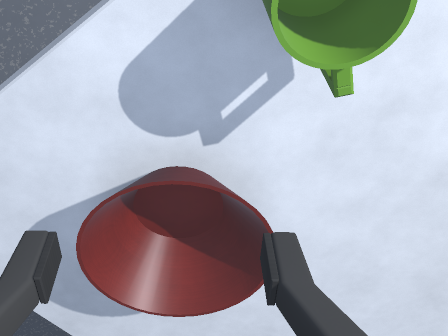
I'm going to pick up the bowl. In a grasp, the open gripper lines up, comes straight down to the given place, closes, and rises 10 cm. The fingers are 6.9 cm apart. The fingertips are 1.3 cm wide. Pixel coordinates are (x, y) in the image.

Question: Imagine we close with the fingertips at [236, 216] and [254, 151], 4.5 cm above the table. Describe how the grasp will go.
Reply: It swings in the fingers, since they grip too far from its center of mass.
